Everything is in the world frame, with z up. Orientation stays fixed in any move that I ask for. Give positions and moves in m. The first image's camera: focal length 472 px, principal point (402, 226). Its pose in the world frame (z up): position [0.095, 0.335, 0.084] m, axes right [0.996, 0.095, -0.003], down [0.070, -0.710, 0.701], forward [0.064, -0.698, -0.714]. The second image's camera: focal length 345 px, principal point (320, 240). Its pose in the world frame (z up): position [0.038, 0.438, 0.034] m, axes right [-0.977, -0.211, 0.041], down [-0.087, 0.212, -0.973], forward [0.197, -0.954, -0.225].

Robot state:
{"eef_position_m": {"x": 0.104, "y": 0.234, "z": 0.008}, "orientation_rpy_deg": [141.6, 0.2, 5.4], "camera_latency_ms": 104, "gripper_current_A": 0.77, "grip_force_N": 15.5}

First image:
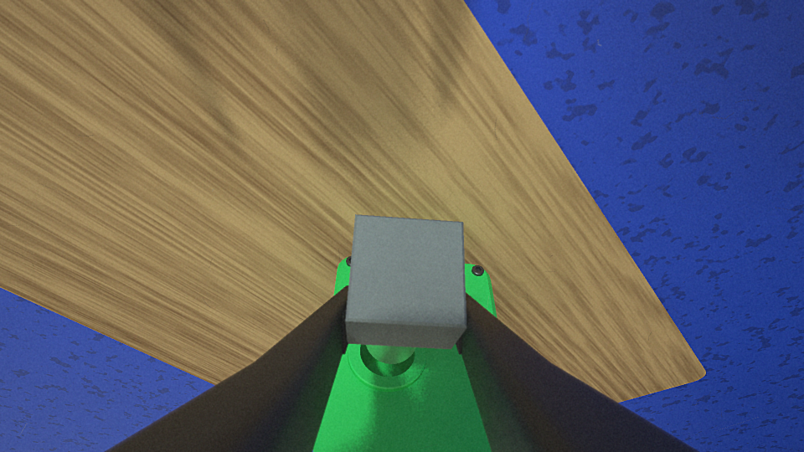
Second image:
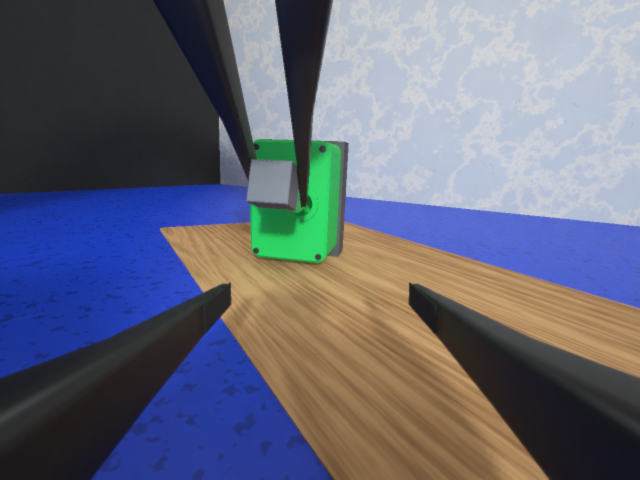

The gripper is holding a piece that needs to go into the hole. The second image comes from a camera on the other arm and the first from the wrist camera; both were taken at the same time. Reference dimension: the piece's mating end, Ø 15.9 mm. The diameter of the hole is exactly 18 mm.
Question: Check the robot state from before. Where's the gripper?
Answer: {"x": 0.104, "y": 0.234, "z": 0.008}
